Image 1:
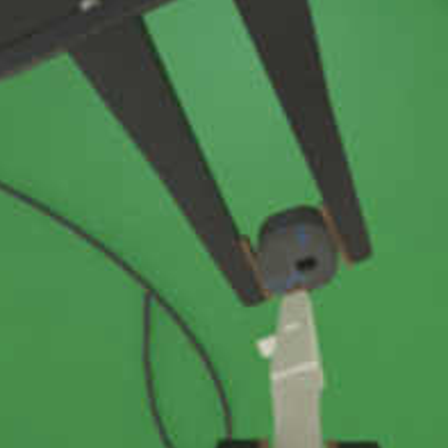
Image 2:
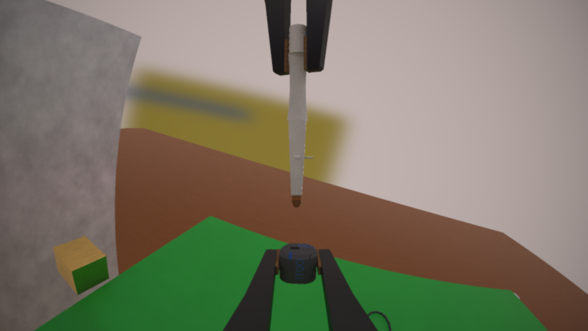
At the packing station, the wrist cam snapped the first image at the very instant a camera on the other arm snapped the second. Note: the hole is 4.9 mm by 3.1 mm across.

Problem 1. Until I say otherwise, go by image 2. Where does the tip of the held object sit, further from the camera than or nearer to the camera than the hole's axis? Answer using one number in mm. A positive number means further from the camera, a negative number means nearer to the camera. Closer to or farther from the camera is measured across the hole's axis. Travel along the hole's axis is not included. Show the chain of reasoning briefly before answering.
Image 2: tip at (296,207), hole at (294,247)
Image 1: tip at (296,288), hole at (306,264)
Let g be the gap along the axis, d the offset away from image 2's camera, and s the offset to the right in image 2
s ≈ 0.8 mm
In image 2 it looks 19.1 mm out along the axis: 0.9 g + 0.43 d = 19.1
In image 1 it looks 4.9 mm out along the axis: 0.37 g + 0.87 d + 0.33 s = 4.9
Solving: g = 23.4 mm, d = -4.6 mm
So: -4.6

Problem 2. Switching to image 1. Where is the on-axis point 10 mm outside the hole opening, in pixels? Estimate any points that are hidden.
(307,281)

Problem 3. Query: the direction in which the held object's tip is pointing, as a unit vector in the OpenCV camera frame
[0.01, -0.22, 0.98]

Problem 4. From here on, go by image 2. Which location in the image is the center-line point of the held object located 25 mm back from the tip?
(297,153)

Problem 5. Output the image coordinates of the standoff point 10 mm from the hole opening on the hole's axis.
(294,230)

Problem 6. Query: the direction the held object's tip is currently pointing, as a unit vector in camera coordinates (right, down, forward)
[-0.01, 0.99, 0.11]

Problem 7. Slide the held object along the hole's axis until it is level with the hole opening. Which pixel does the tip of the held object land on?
(295,252)

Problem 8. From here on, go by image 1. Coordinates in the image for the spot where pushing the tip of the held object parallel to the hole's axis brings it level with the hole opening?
(295,248)
